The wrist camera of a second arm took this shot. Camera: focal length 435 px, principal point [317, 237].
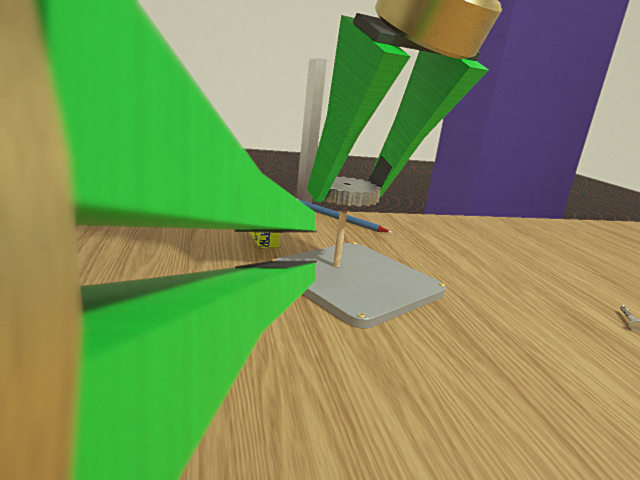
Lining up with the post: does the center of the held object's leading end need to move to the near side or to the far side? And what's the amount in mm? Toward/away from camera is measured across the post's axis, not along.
Hard to tell from this view: somewhere between 6.0 mm to the near side and 6.0 mm to the far side. I'd look again from closer, or from another side.
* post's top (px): [343, 211]
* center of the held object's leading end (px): [345, 196]
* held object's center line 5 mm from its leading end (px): [346, 190]
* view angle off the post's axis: 74°
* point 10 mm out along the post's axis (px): [345, 199]
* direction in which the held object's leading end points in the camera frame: [-0.11, 0.93, 0.34]
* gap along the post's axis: 12.0 mm
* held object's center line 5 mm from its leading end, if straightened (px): [346, 190]
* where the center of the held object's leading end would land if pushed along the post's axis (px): [343, 211]
